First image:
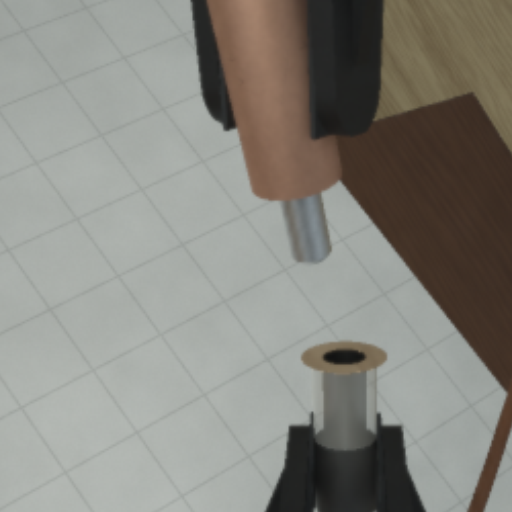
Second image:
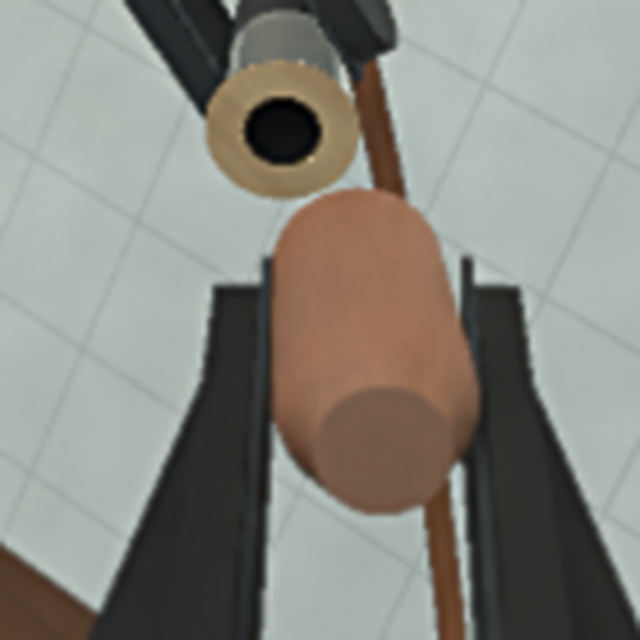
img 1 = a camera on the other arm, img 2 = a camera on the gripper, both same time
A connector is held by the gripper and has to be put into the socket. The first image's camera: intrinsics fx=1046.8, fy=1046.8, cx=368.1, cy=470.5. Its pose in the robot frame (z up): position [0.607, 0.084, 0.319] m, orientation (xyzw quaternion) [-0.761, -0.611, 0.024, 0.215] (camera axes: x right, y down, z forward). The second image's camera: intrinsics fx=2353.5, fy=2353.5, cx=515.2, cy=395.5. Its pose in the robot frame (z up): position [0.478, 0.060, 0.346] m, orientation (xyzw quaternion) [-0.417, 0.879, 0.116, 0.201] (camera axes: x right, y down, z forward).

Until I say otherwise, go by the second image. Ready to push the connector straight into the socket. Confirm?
Not yet. Swing the connector's rear end 2 degrees left and 14 degrees away from the camera, pivoting on its tip. Move the connector 5 mm left and 1 mm toward the camera. Then push it straight in.
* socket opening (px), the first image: (344, 357)
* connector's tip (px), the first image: (312, 258)
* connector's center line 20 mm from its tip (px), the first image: (282, 111)
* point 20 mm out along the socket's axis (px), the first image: (342, 210)
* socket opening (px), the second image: (282, 131)
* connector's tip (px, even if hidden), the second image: (351, 226)
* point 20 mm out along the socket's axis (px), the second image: (274, 265)
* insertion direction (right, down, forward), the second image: [-0.05, -0.55, 0.83]
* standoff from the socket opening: 13 mm
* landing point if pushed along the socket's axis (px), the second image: (351, 143)
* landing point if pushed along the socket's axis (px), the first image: (315, 348)
